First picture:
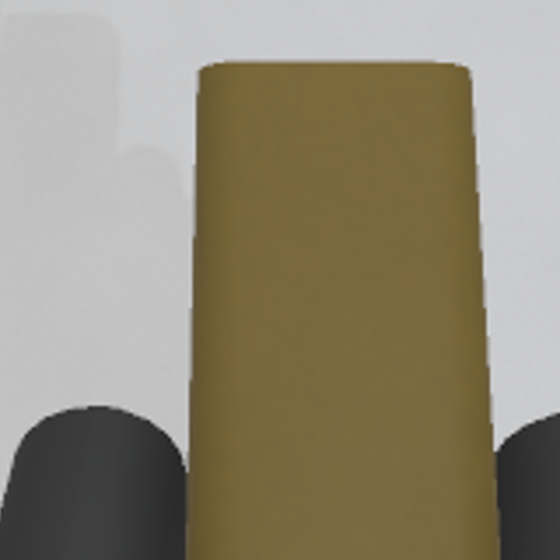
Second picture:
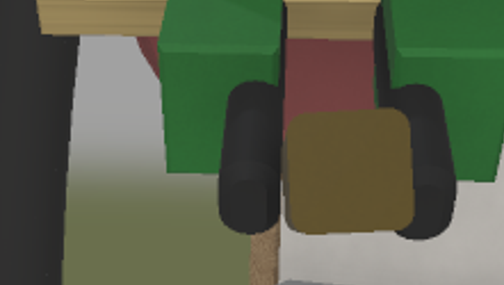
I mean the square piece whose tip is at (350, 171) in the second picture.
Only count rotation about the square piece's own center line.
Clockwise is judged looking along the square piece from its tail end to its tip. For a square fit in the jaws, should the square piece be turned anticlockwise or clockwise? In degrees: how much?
4.8 degrees anticlockwise
